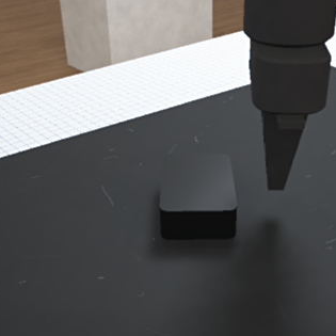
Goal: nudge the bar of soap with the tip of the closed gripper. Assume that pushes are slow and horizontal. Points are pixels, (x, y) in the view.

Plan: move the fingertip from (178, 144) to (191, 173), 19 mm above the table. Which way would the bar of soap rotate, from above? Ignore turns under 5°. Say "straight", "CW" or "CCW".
straight

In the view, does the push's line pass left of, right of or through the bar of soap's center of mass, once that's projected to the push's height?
Through it
